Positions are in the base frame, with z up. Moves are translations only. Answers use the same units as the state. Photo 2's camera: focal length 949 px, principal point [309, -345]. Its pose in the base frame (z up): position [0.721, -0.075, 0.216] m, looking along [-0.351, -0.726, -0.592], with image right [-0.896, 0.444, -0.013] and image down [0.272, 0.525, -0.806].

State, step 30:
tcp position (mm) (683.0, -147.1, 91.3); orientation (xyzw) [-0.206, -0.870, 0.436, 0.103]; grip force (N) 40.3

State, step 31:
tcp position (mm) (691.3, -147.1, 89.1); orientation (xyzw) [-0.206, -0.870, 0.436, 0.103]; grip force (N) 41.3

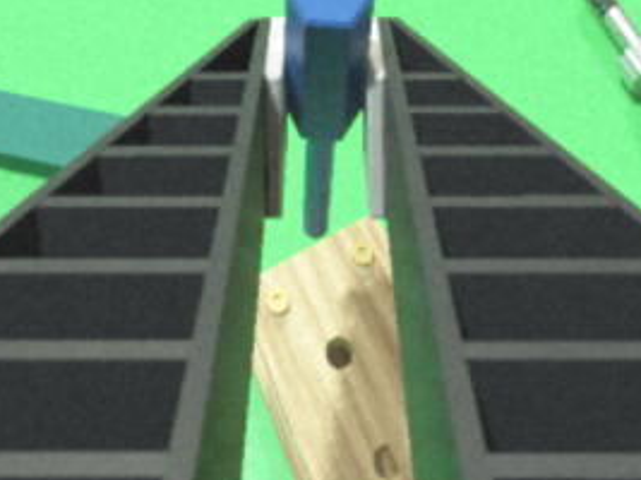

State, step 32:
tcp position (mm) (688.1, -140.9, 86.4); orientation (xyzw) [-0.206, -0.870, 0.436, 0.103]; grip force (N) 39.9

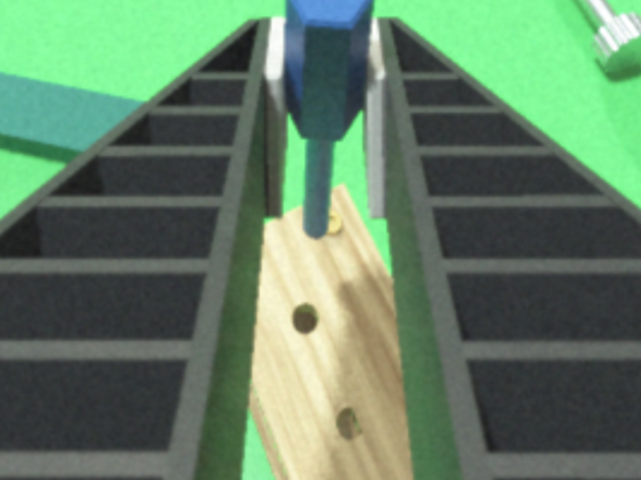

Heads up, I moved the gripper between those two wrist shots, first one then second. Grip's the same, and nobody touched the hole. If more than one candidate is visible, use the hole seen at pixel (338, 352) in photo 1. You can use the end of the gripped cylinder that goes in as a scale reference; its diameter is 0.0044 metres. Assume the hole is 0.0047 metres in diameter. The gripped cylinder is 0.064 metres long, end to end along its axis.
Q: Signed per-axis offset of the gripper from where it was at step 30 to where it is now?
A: (5.1, 6.2, -4.9)
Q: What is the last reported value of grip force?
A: 39.9 N
